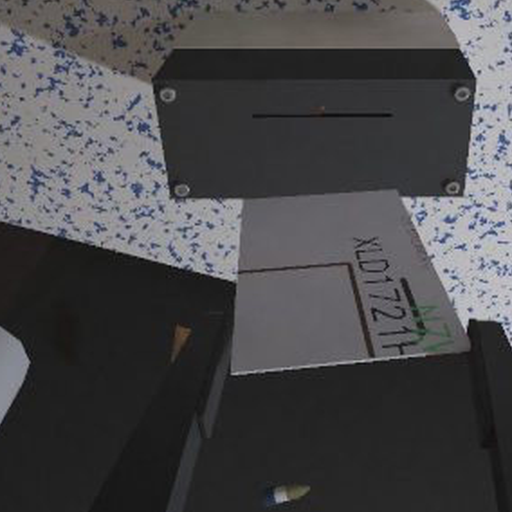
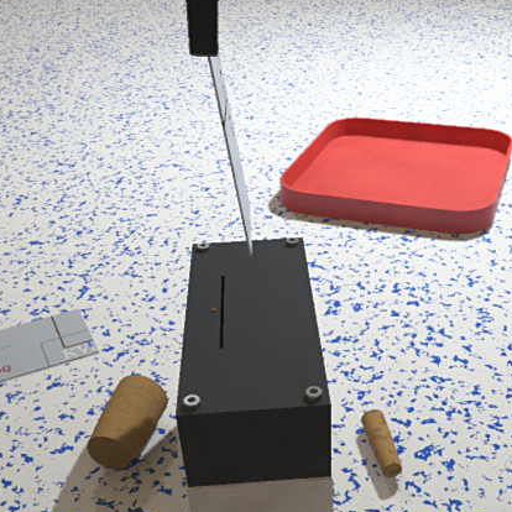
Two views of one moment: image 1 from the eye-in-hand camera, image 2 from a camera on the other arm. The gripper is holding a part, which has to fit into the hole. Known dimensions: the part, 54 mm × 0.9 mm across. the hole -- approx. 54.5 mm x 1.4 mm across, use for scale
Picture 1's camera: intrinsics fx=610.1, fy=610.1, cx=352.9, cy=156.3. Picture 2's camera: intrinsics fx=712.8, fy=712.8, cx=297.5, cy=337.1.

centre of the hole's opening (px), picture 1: [322, 115]
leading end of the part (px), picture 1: [320, 195]
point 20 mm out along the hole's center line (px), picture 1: [321, 139]
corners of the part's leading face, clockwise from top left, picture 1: [246, 199], [392, 189], [392, 191], [246, 201]
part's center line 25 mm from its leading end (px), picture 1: [327, 229]
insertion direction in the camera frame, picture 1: [-0.03, -0.48, 0.88]
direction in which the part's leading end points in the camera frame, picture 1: [-0.14, -0.37, 0.92]
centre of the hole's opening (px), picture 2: [222, 309]
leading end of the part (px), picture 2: [249, 229]
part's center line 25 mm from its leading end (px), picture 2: [236, 166]
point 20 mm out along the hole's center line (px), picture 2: [217, 267]
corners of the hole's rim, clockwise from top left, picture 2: [221, 276], [224, 276], [223, 346], [219, 347]
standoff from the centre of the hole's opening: 35.9 mm
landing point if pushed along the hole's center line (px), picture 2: [255, 307]
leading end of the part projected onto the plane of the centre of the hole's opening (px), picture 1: [322, 147]
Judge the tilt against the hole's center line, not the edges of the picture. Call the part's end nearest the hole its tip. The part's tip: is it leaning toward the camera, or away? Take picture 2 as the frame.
toward
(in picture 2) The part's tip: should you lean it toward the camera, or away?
away
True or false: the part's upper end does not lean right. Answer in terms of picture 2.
true
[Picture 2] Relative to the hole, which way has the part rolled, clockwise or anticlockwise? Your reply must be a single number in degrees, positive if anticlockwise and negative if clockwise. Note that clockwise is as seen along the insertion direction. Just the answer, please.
0
